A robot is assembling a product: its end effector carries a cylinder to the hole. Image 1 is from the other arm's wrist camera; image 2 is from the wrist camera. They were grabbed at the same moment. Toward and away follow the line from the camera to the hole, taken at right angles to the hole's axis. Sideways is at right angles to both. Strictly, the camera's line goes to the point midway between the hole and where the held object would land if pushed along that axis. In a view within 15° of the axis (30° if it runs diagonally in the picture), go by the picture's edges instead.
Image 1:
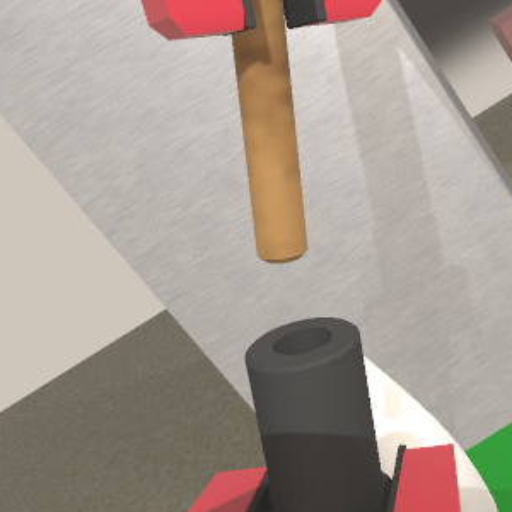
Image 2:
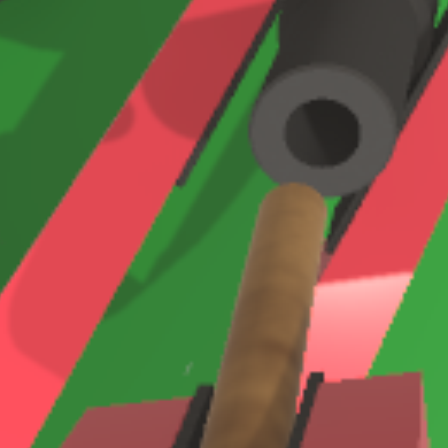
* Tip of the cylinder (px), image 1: (283, 257)
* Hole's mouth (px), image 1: (302, 340)
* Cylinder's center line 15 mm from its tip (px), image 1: (269, 130)
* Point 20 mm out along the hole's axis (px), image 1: (274, 183)
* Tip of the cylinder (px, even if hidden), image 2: (293, 209)
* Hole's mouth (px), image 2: (322, 133)
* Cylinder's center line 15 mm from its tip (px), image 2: (273, 310)
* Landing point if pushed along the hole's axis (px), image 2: (314, 145)
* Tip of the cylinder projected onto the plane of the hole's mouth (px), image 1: (299, 346)

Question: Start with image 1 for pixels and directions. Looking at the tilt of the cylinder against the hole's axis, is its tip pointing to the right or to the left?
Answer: Left

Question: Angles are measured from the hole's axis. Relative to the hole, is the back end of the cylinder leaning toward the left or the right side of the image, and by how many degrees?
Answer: Toward the right side, 4 degrees

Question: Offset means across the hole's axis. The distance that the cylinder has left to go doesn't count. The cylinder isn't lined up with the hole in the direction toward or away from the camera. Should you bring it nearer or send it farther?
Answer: Farther

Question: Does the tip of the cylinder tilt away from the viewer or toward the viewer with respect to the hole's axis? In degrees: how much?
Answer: 1° toward
